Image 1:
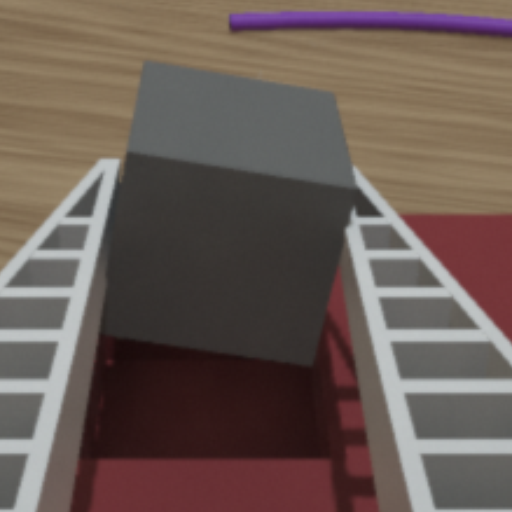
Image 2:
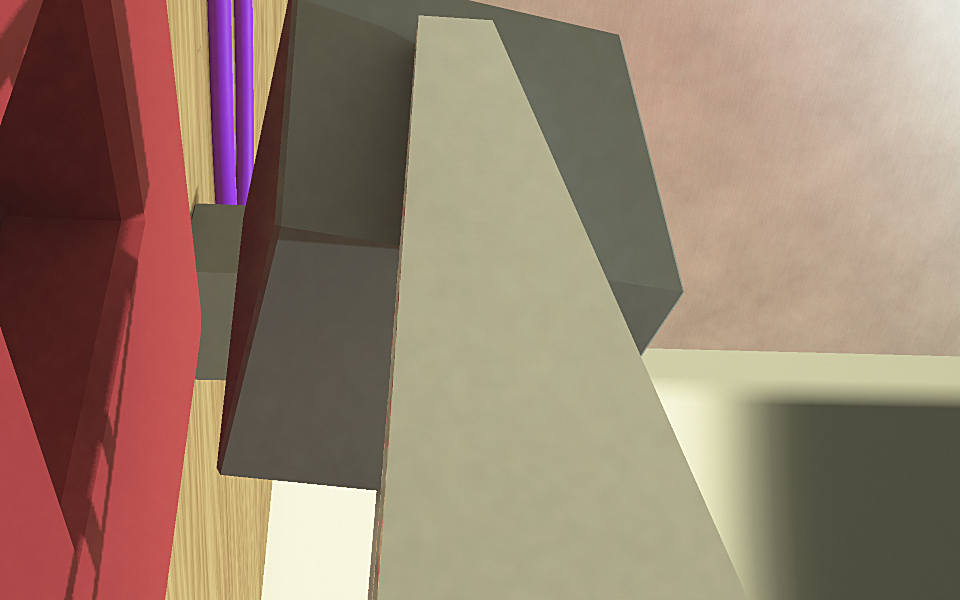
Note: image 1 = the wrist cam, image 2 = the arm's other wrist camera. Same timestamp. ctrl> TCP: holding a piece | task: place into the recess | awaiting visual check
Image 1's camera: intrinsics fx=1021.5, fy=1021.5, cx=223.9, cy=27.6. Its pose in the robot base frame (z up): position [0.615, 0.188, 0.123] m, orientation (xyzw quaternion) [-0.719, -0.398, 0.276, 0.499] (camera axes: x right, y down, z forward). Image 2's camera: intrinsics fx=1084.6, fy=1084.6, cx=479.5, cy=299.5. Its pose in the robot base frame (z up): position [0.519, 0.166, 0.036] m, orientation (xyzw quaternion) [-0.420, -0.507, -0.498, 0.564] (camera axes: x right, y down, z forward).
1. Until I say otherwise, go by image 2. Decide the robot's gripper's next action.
Swing the piece's rear end 7° toward the top of the picture and 8° nearer to the camera, pivoting on its leading end. Then guide it straight in.
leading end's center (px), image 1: (205, 287)
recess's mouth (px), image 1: (205, 364)
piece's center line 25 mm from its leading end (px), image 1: (235, 147)
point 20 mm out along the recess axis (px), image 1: (205, 257)
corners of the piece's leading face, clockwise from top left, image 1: (119, 221), (294, 249), (308, 366), (98, 334)
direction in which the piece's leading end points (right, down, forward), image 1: [-0.18, 0.92, 0.34]
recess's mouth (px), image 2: (84, 222)
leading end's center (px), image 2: (255, 220)
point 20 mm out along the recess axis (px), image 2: (328, 231)
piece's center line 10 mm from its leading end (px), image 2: (370, 239)
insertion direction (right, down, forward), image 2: [-0.99, -0.03, -0.13]
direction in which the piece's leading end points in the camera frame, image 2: [-0.95, -0.15, -0.27]
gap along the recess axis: 13.8 mm
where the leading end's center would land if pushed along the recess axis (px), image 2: (86, 213)
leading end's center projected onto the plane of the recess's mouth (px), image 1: (206, 360)
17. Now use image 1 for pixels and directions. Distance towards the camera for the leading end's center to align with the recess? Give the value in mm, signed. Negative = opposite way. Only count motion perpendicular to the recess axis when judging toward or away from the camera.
+1.1
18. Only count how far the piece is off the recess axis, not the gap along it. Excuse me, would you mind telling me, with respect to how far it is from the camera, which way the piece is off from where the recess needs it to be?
Too far from the camera
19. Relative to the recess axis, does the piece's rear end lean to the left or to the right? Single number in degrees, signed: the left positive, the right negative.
-10
